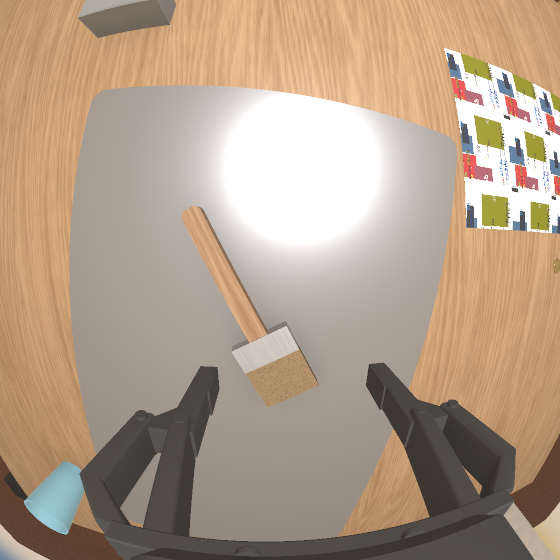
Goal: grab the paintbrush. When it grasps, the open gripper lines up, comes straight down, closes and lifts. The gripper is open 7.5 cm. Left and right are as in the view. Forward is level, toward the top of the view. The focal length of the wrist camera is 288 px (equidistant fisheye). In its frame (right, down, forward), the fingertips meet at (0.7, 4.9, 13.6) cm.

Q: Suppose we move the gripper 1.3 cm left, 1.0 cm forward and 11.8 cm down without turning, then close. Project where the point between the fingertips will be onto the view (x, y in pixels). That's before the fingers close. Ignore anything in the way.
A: (268, 298)

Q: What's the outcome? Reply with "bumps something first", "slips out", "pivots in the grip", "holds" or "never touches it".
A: bumps something first
